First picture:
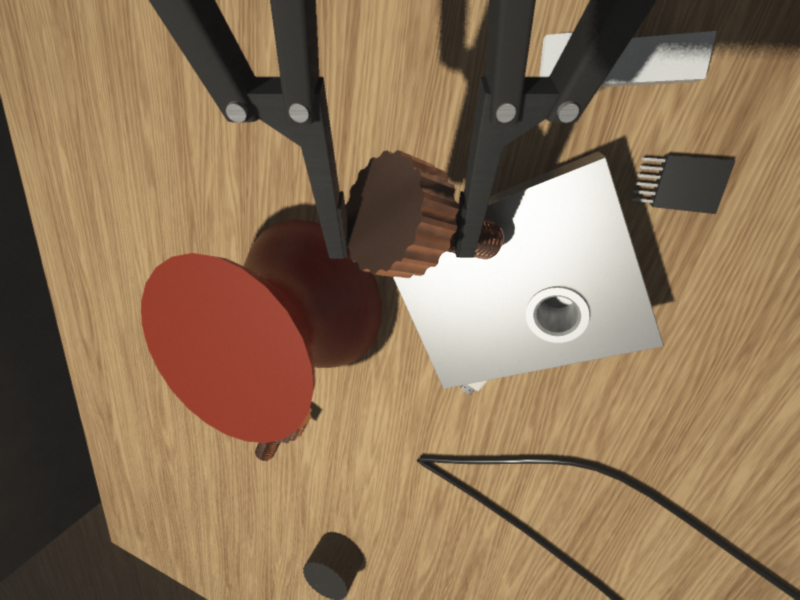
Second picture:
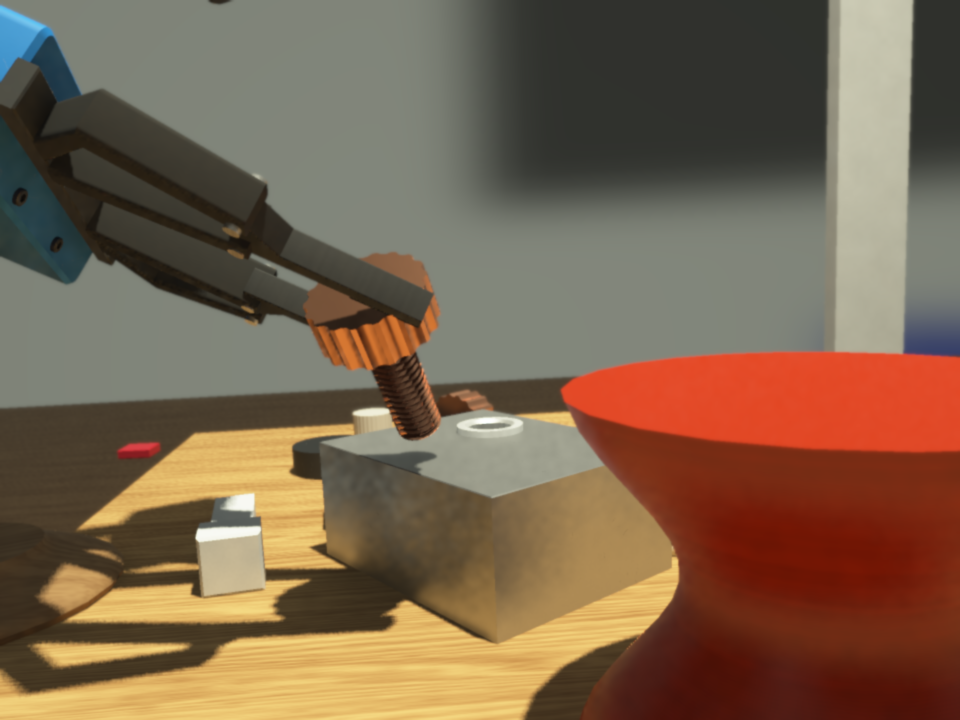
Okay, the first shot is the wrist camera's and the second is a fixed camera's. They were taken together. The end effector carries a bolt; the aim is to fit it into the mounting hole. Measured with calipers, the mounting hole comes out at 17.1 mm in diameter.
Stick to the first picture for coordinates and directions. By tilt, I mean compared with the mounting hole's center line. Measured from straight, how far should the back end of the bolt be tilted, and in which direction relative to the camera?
16.2°, away from the camera
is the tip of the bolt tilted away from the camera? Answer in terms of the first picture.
yes
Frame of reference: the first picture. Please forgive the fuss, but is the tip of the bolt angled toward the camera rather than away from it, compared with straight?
No
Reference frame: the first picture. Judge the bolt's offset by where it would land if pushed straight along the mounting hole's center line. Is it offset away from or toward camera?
Toward
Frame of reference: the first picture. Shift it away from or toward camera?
Away
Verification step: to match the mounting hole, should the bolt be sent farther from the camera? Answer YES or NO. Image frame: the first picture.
YES
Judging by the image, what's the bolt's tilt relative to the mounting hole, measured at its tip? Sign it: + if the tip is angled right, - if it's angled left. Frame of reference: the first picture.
30.3°
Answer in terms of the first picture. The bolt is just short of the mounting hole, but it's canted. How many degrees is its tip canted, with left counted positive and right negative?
-30.3°
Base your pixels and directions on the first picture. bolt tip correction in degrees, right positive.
-30.3
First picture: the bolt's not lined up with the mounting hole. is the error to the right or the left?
to the left
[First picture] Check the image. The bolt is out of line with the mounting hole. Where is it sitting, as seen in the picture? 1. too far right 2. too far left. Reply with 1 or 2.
2
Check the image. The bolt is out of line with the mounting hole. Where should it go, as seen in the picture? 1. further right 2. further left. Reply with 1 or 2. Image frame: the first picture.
1
